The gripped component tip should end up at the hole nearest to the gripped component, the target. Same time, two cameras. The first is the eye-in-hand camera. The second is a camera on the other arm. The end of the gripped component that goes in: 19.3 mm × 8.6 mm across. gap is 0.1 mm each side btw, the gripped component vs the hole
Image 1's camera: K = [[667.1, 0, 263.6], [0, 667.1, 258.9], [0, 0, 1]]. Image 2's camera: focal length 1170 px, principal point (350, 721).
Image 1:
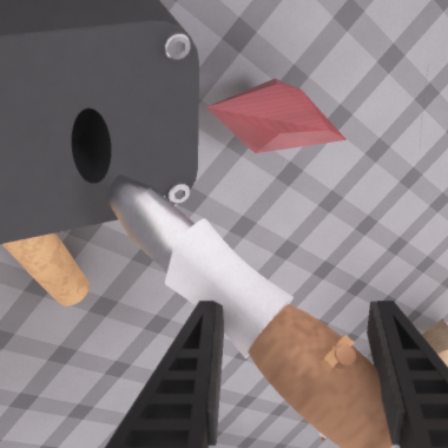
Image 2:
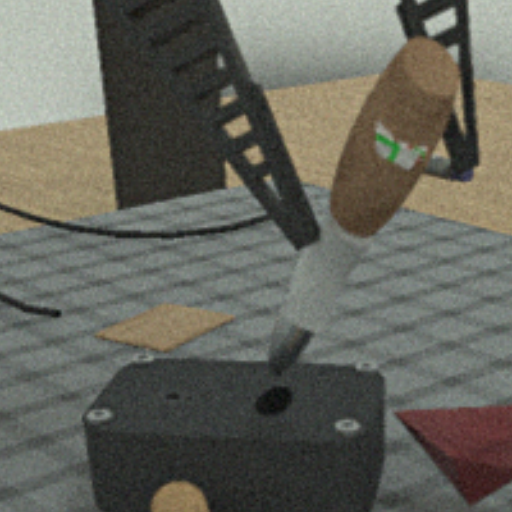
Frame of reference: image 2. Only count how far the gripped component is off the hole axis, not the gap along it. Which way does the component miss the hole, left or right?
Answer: right
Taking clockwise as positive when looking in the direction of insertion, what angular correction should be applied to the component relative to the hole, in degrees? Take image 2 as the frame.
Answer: 4°
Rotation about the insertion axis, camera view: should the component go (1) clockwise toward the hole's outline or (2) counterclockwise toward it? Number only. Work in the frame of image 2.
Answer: 1
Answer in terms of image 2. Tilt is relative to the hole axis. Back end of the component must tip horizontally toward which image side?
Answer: Left
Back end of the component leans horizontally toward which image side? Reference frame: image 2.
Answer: Right
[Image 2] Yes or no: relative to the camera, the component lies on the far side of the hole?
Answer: No
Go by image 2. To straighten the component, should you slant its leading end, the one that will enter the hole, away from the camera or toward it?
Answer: toward
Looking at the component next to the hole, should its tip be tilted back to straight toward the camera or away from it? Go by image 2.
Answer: Its tip should be tilted back toward the camera.
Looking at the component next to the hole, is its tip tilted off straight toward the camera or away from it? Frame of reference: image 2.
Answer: Its tip is tilted off away from the camera.
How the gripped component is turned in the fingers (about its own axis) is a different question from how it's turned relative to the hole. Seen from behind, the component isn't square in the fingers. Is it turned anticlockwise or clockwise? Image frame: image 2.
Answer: clockwise
